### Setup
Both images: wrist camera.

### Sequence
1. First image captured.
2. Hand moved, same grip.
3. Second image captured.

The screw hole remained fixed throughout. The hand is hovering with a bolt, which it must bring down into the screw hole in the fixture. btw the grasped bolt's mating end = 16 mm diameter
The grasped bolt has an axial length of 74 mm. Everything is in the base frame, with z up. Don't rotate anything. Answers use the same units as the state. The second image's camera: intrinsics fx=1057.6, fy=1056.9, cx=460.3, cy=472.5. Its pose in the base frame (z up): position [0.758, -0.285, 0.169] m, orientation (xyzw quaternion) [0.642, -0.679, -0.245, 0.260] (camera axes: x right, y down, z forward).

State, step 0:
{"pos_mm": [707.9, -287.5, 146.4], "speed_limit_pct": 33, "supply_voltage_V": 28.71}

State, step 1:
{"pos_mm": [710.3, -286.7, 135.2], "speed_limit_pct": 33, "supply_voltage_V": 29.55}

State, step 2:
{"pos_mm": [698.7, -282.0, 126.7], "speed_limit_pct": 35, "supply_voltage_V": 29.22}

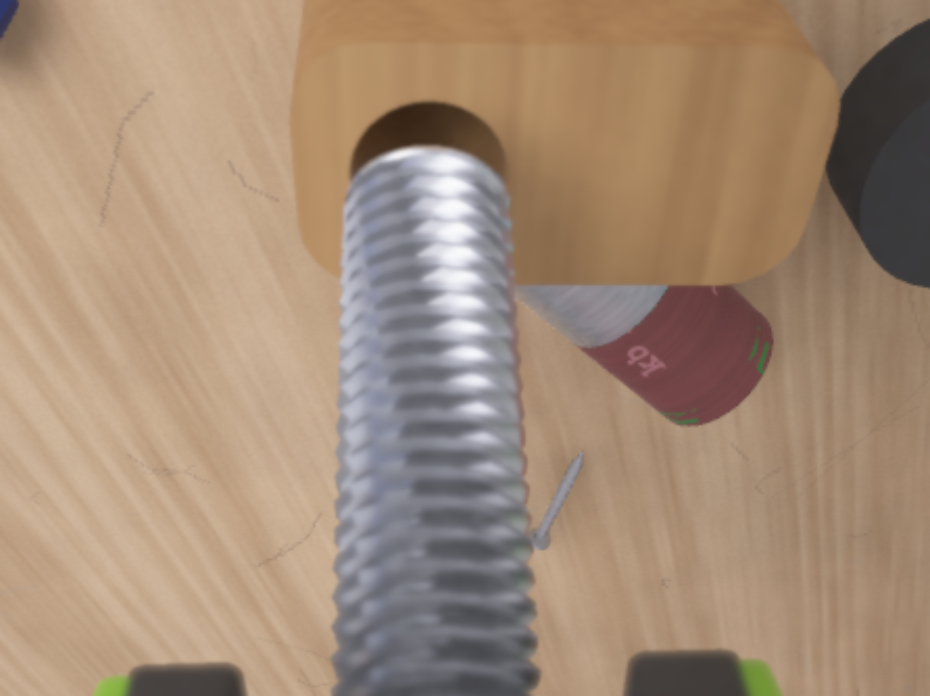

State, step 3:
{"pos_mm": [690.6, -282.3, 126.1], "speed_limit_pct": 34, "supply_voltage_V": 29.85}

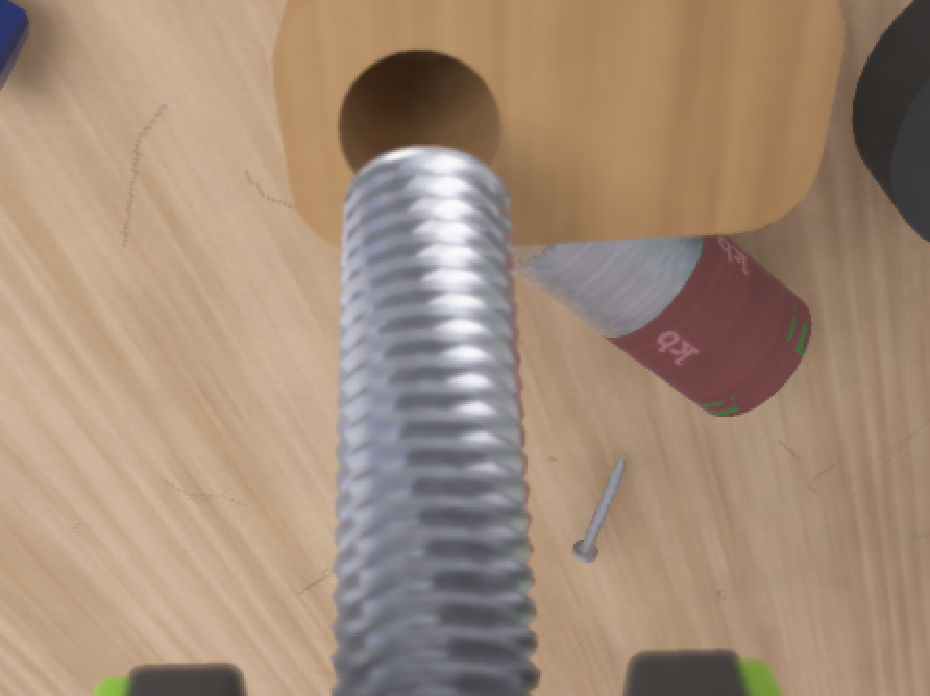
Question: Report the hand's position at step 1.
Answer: [710.3, -286.7, 135.2]
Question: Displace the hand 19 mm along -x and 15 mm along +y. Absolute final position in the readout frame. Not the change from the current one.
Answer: [671.6, -267.3, 126.1]
